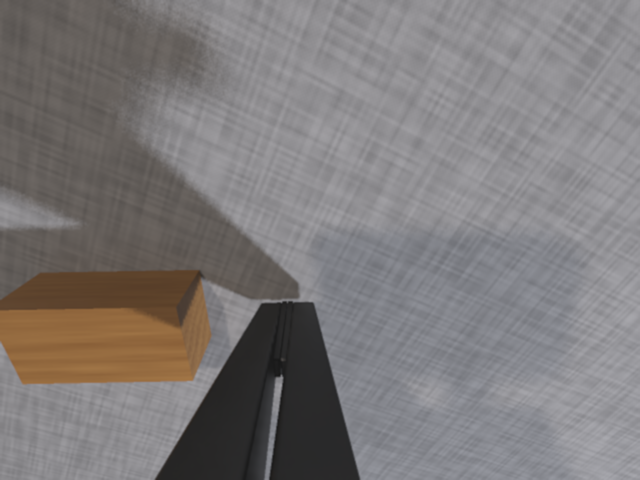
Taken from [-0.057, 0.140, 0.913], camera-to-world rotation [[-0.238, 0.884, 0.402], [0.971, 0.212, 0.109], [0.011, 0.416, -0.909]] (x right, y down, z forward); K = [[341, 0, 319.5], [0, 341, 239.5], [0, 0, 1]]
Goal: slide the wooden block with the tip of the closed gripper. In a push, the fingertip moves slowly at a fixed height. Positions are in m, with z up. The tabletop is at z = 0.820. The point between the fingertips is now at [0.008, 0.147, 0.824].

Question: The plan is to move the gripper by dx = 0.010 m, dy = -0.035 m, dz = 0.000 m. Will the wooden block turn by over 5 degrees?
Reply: No

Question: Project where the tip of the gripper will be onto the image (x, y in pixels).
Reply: [173, 312]

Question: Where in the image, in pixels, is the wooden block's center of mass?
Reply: [114, 325]

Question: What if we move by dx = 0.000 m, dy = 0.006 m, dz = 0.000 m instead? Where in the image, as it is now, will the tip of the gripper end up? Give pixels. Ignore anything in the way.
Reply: [306, 312]

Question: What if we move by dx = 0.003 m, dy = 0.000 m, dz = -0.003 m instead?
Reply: [286, 310]

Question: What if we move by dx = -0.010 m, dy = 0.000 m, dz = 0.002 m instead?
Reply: [294, 287]
